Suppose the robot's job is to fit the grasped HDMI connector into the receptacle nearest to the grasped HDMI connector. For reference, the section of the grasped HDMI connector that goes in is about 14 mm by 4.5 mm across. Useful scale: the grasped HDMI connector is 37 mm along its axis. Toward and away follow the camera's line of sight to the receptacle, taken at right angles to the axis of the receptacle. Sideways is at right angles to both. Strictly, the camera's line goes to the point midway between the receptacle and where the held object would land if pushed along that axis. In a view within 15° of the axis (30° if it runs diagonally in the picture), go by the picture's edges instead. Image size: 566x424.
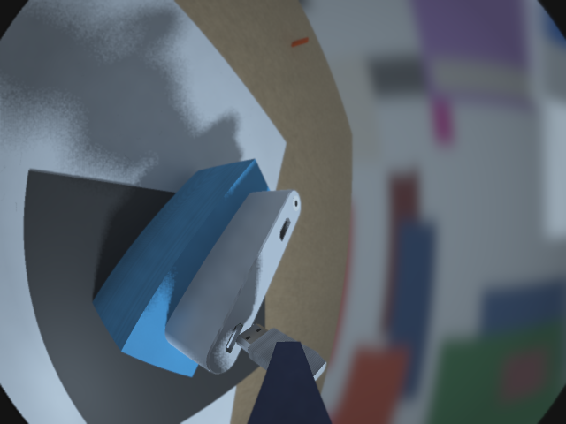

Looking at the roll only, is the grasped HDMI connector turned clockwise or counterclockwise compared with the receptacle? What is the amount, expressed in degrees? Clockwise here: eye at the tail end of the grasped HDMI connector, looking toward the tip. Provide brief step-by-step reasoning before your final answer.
Across its tip, its midline runs from (235, 340) to (258, 324)
Matched to the receptacle, that would run from (238, 344) to (256, 320)
So it's rolled about 30° clockwise
Answer: Clockwise, 30 degrees
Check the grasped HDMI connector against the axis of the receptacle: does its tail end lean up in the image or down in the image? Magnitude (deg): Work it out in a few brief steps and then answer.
Tip at (247, 332)
30 mm back along its center line: (302, 368)
If it were straight, that would be at (310, 351)
The difference has a component of 18.3 px down in the image
At about 2.47 px/mm, that's 18.3 / 2.47 = 7.4 mm
Its tail end leans asin(7.4 / 30) = 14° that way, so its tip points up in the image
Answer: Down, 14 degrees
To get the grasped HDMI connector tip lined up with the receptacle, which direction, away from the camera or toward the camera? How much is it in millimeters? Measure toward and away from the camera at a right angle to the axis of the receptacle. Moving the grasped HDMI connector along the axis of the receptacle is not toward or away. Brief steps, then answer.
Tip at (247, 332), receptacle at (233, 337)
Gap along the axis ≈ 3.9 mm
Pushed straight in, it lands at (240, 329)
Its miss has a component of 3.3 px away from the camera
Scale that way ≈ 1.28 px/mm
Offset = 3.3 / 1.28 = 2.6 mm
Answer: Toward, 2.6 mm
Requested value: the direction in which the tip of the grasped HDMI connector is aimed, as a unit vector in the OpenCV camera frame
[-0.76, -0.16, 0.63]
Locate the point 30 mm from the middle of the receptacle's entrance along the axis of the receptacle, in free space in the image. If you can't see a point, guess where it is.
(295, 359)
